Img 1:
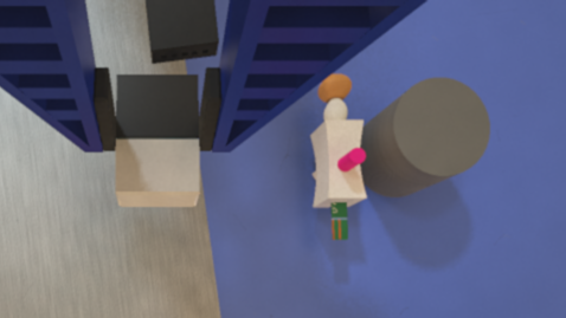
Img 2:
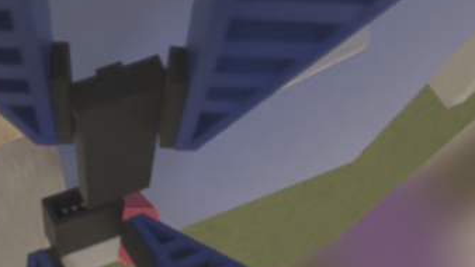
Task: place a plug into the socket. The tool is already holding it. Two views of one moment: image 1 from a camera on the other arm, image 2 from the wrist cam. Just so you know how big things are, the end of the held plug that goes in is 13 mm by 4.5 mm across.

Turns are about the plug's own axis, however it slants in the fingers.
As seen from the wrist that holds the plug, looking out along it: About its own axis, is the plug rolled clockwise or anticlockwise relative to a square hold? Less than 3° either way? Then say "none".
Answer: anticlockwise
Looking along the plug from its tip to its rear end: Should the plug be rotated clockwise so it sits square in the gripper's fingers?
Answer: no
